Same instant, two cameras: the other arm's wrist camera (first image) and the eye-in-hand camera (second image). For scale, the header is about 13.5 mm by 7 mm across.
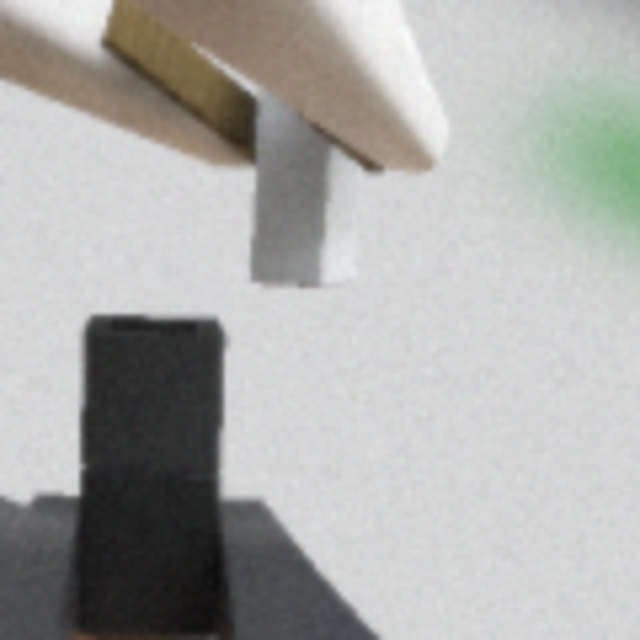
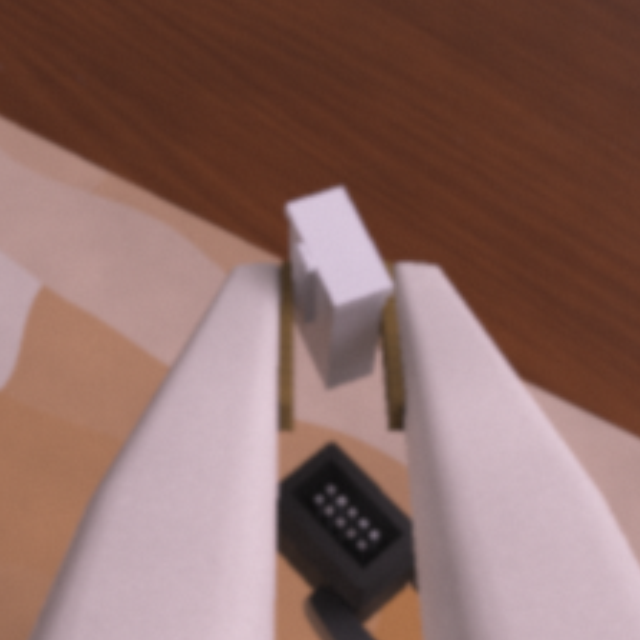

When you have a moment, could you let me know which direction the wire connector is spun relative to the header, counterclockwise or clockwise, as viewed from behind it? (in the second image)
Clockwise
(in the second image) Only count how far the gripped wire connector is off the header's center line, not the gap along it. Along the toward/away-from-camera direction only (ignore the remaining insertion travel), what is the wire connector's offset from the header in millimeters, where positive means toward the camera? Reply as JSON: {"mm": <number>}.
{"mm": -22.3}
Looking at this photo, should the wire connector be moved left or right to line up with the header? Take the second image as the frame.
It should be moved right.
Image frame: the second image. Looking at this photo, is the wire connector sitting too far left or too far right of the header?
It's sitting too far left.
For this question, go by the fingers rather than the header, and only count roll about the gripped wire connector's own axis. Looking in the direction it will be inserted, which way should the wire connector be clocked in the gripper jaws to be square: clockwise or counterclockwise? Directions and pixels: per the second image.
Clockwise
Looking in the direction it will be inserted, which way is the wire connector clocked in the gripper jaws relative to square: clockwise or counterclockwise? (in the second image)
Counterclockwise
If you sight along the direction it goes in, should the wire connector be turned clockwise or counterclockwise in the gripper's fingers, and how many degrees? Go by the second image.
Clockwise, 22 degrees
